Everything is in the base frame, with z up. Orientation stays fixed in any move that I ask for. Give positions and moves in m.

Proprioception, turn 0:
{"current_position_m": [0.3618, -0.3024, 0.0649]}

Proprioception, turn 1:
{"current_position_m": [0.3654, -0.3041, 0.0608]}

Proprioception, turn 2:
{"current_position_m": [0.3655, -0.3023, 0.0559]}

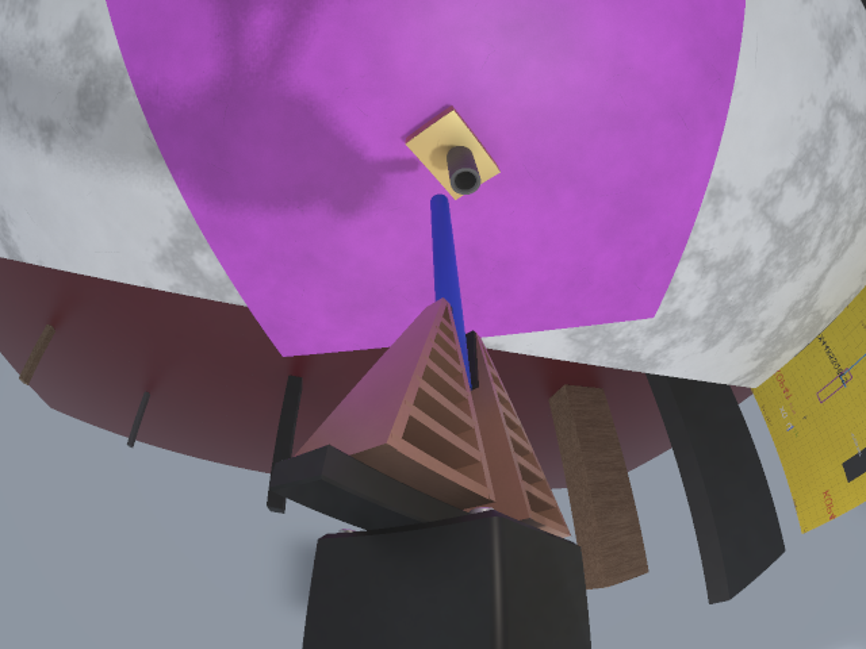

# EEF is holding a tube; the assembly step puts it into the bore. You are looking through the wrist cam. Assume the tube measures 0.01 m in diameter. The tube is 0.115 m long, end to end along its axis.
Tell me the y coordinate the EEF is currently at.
-0.3023
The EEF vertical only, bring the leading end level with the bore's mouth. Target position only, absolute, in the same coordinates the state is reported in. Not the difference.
[0.3655, -0.3023, 0.0502]
